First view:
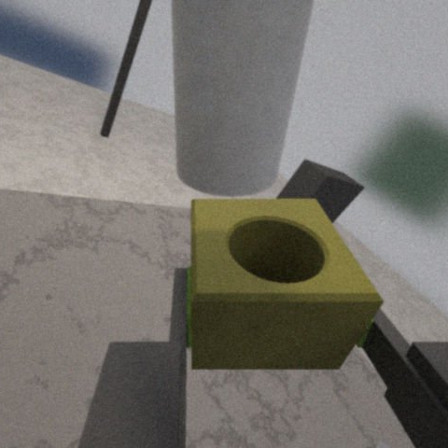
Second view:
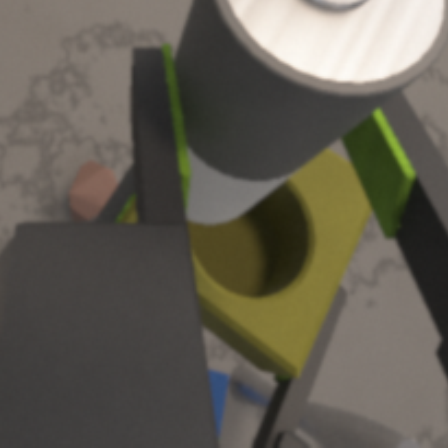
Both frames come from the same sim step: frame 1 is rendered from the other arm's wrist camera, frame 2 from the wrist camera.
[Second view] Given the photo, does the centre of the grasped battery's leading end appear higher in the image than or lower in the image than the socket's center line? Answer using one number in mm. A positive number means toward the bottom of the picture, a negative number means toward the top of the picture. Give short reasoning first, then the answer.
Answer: Leading end at [204, 159], socket at [249, 227]
Gap along the axis ≈ 20.2 mm
Pushed straight in, it lands at [188, 181]
Its miss has a component of 45.6 px toward the top of the picture
Scale that way ≈ 5.42 px/mm
Offset = 45.6 / 5.42 = 8.4 mm
=> -8.4
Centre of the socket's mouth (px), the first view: [275, 244]
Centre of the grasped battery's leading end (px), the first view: [226, 172]
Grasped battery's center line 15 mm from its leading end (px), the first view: [232, 96]
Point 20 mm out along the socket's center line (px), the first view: [293, 173]
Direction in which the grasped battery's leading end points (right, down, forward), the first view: [0.00, 0.80, 0.60]
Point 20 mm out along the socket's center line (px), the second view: [274, 211]
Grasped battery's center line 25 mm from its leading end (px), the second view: [231, 119]
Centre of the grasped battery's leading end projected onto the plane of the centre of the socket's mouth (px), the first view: [220, 243]
